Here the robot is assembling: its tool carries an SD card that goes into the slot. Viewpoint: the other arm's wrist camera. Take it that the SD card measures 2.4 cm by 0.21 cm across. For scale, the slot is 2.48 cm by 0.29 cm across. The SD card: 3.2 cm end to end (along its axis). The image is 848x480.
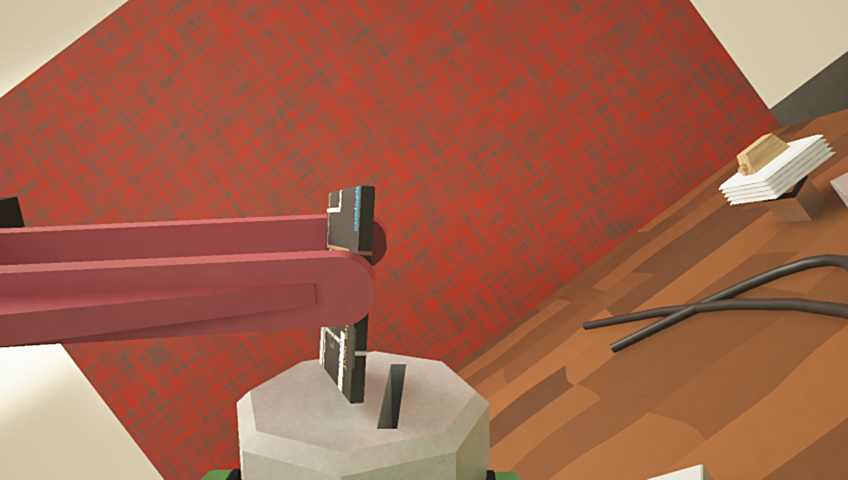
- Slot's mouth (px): (393, 391)
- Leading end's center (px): (339, 381)
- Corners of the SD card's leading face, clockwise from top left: (319, 363), (330, 362), (363, 403), (349, 404)
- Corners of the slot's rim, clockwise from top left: (390, 363), (406, 363), (397, 429), (376, 428)
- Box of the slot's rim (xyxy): [376, 363, 406, 429]
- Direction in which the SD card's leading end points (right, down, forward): [-0.06, 1.00, 0.02]
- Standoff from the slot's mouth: 1 mm
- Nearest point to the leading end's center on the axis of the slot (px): (393, 384)
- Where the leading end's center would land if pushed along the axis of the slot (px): (339, 388)
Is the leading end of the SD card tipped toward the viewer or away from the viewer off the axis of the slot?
Toward
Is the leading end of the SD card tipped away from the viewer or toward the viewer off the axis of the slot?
Toward
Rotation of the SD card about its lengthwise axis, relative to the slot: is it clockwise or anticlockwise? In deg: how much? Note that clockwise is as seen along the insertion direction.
Anticlockwise, 22°
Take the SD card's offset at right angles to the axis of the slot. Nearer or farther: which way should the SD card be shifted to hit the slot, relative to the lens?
Nearer
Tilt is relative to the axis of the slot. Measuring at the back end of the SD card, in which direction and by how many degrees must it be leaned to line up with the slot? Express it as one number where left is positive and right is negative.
+4°
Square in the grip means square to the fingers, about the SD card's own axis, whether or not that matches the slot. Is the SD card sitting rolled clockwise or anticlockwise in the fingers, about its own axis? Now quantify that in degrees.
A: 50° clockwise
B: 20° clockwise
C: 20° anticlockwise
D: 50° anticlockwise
C
